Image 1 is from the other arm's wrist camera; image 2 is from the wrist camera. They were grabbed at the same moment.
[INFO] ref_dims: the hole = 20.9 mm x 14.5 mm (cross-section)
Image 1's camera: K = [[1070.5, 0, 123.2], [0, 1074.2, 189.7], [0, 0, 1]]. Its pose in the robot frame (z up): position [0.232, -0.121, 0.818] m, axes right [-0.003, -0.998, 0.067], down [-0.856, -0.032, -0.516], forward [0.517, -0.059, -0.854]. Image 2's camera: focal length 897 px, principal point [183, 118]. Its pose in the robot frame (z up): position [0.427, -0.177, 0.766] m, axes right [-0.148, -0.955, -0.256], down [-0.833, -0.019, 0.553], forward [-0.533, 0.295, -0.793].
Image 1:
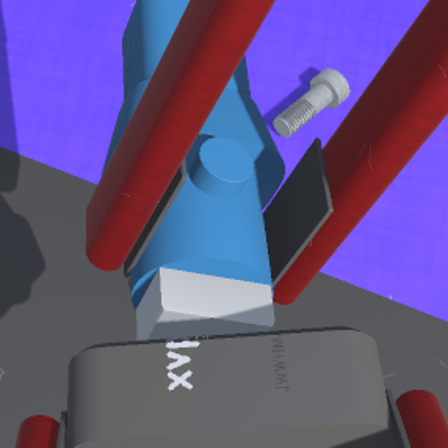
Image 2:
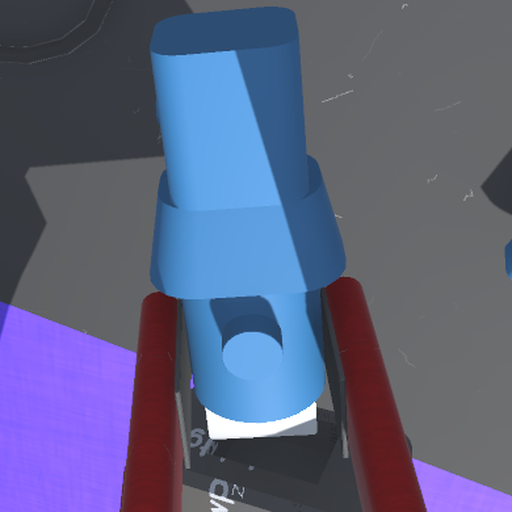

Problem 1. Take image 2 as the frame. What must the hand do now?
Turn the held piece 23 degrees clockwise, as seen from its tail end. Shift the held piece 1.8 mm right. Then slide it straight in.
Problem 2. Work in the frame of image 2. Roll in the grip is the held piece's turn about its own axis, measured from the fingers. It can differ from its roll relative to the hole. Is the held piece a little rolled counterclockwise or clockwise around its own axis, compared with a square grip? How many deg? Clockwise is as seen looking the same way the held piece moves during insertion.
Clockwise, 2 degrees
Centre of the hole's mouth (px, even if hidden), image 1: [218, 377]
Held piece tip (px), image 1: [205, 338]
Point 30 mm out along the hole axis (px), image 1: [206, 221]
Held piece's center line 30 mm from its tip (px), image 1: [193, 188]
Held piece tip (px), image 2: [262, 413]
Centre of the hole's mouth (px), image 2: [275, 439]
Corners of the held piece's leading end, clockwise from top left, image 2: [214, 393], [309, 388], [314, 434], [212, 439]
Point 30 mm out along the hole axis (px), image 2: [263, 300]
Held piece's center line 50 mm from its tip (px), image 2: [237, 160]
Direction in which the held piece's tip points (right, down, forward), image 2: [0.11, 0.91, 0.40]
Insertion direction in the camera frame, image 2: [0.11, 0.91, 0.40]
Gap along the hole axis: 6.4 mm
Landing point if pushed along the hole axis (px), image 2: [265, 441]
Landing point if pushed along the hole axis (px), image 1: [208, 374]
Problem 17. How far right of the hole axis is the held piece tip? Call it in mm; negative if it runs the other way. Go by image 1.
-1.5
